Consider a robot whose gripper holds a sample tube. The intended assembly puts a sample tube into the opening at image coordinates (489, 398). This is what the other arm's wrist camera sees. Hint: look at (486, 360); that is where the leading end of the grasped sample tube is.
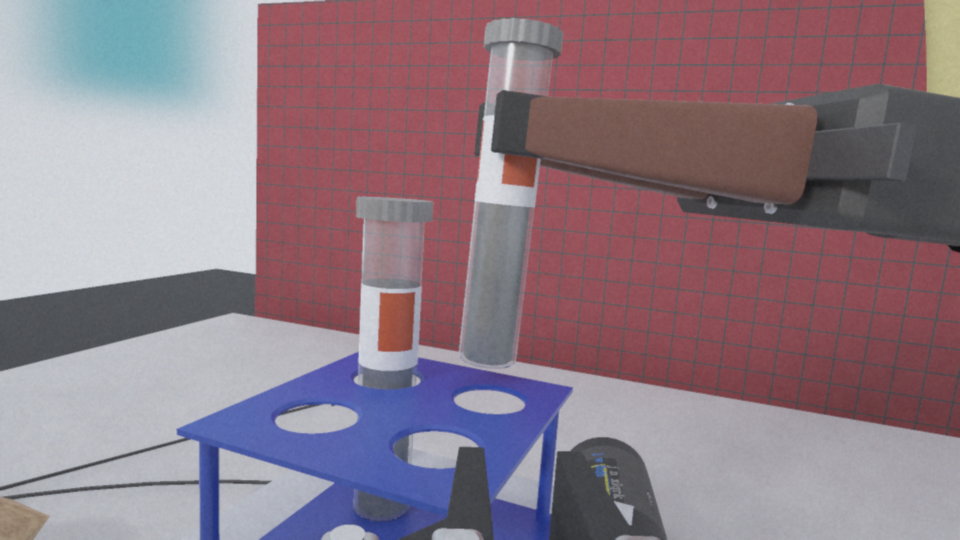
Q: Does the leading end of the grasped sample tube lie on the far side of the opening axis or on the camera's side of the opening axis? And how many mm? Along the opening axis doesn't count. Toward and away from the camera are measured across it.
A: 16 mm to the far side

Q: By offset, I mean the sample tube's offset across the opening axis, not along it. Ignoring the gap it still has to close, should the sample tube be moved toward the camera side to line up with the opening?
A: Yes

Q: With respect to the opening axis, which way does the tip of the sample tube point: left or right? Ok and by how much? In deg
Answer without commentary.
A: 2.3 deg left

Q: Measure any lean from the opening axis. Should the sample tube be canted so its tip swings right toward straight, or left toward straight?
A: Right

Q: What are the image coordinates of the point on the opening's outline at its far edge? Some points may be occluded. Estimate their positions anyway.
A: (490, 385)

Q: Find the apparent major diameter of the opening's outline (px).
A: 71

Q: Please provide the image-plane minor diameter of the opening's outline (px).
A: 26

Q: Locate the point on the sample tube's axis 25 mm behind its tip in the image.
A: (494, 291)

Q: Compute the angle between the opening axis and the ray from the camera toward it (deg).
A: 69.0

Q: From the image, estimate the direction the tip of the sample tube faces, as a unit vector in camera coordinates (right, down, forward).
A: [-0.11, 0.98, 0.14]

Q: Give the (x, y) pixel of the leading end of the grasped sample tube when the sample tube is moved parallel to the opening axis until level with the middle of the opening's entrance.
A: (485, 380)

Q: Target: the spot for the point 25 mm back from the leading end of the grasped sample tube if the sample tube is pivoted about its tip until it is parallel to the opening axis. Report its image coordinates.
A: (491, 290)
